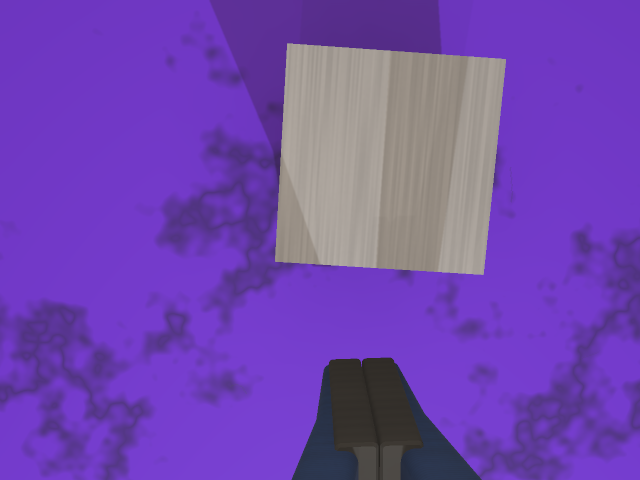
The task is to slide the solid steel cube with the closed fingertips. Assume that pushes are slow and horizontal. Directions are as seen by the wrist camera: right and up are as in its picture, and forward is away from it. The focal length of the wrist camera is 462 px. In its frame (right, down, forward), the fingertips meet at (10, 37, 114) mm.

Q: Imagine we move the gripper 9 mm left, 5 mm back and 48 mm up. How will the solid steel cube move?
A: It slides, and turns clockwise by about 20° (seen from above).

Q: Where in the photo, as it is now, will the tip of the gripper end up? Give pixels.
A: (325, 192)
